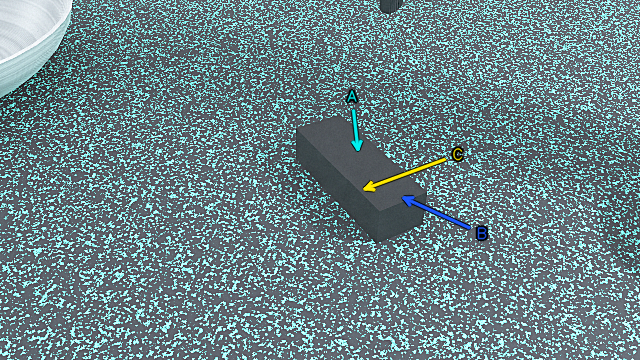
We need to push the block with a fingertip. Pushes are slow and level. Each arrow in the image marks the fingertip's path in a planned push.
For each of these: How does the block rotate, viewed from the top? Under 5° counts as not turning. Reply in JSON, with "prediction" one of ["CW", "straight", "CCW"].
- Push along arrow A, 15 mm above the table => {"prediction": "CCW"}
